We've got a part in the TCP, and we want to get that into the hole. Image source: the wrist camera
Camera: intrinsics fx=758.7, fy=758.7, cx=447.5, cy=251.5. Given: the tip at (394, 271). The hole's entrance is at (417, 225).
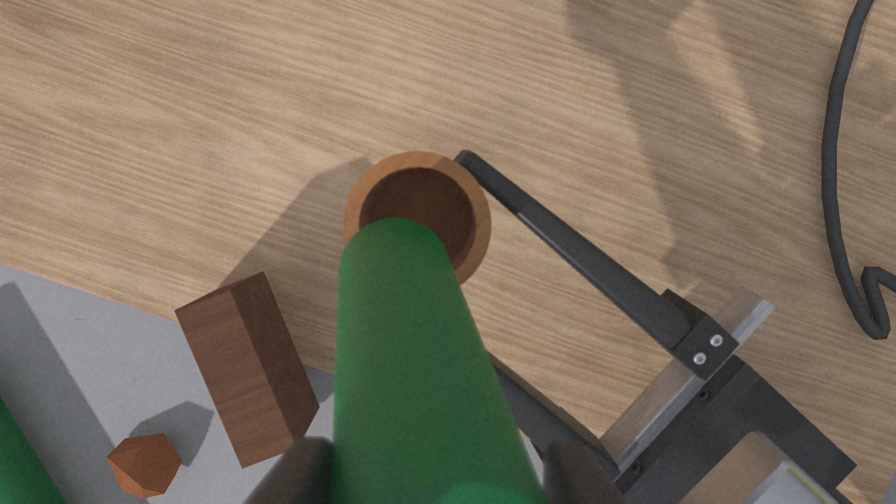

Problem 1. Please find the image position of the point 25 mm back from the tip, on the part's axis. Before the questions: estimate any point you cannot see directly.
(400, 305)

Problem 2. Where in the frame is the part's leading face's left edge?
(339, 273)

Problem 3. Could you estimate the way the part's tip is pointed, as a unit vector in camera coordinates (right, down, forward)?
[-0.12, -0.30, 0.95]

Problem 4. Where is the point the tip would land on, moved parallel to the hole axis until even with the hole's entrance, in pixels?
(395, 269)

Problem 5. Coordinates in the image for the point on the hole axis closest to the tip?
(417, 226)

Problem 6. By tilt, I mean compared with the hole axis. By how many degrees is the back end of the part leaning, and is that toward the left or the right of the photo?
7°, toward the right.

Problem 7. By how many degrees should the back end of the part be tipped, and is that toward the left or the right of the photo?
7°, toward the left.

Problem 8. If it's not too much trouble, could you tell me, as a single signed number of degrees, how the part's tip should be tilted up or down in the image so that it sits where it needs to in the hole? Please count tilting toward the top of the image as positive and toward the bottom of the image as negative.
-12°

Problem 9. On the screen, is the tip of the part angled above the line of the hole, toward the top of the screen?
Yes

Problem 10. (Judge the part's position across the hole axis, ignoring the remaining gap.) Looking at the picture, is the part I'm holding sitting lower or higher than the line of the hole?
lower

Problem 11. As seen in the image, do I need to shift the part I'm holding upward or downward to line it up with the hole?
upward

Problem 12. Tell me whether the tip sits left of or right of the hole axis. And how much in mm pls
Left, 6.1 mm

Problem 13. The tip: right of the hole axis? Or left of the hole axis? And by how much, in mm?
Left, 6.1 mm
